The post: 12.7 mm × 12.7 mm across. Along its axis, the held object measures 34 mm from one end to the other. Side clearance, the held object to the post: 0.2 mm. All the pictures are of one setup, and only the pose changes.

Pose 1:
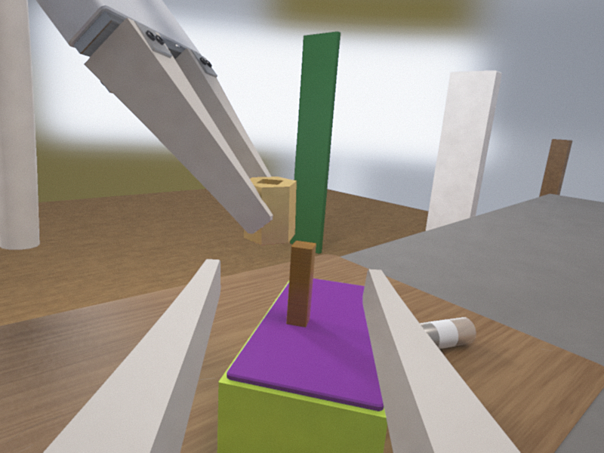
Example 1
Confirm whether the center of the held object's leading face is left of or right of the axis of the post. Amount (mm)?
Left, 21 mm

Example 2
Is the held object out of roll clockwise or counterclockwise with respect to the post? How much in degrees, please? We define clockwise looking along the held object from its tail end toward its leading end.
0.0 degrees
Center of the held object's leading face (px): [269, 236]

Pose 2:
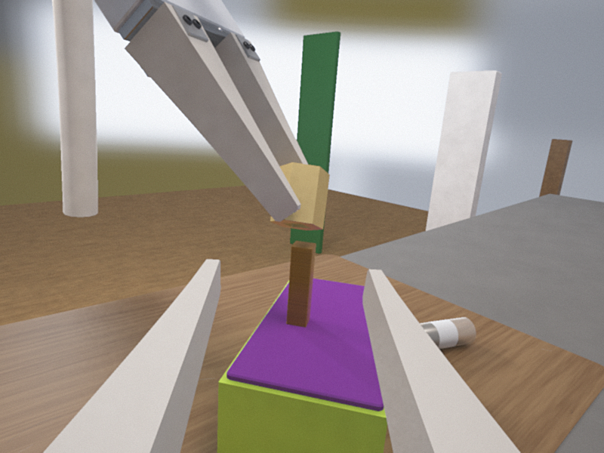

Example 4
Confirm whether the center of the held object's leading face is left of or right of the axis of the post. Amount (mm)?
Left, 5 mm

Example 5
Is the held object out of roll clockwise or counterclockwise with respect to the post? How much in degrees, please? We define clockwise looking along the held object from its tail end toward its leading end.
Clockwise, 14.5 degrees
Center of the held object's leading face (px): [296, 225]

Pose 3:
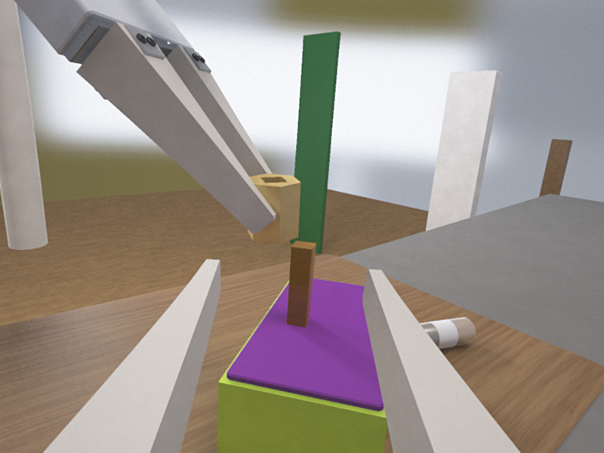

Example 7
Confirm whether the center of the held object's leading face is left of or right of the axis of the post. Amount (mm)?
Left, 19 mm

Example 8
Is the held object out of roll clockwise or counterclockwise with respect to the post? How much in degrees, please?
Counterclockwise, 31.1 degrees
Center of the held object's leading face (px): [272, 234]

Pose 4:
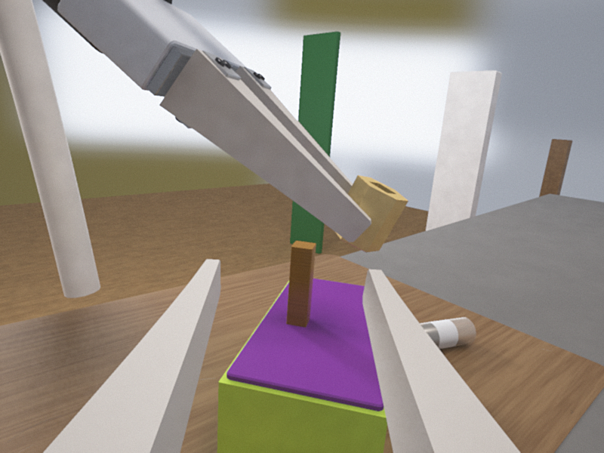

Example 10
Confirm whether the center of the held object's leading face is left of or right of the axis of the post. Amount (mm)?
Right, 29 mm

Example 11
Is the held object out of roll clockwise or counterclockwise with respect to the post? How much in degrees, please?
Clockwise, 26.9 degrees
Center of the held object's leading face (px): [354, 238]

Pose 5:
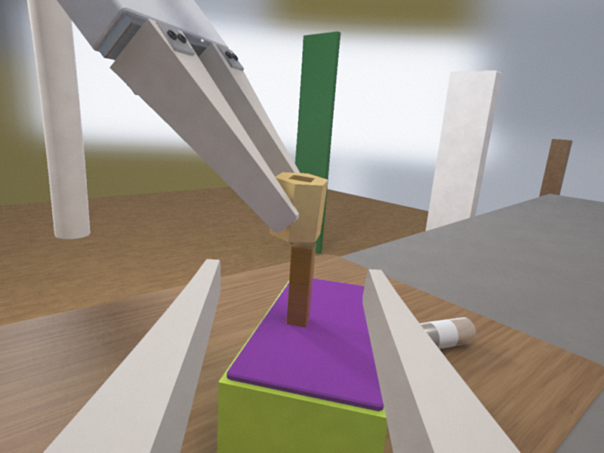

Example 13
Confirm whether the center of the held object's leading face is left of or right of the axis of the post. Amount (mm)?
Left, 6 mm

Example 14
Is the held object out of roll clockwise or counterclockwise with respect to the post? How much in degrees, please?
Clockwise, 0.1 degrees
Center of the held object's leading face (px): [295, 233]
